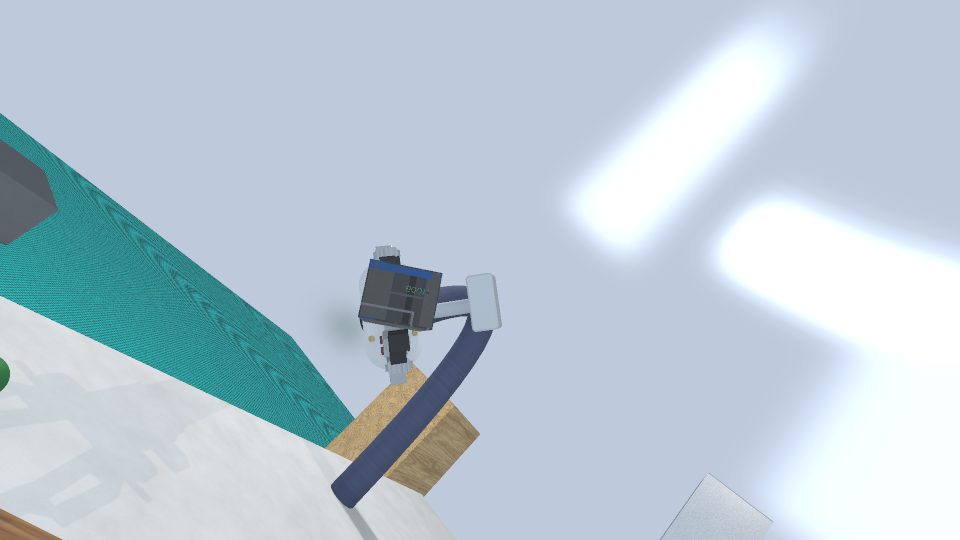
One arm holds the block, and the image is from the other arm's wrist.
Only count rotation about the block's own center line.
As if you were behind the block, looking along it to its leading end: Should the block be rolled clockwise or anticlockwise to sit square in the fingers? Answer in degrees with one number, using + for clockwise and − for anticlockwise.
17.5

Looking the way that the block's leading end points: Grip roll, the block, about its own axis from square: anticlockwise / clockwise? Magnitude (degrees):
17.5° anticlockwise

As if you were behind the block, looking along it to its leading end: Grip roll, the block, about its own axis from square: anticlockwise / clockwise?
anticlockwise
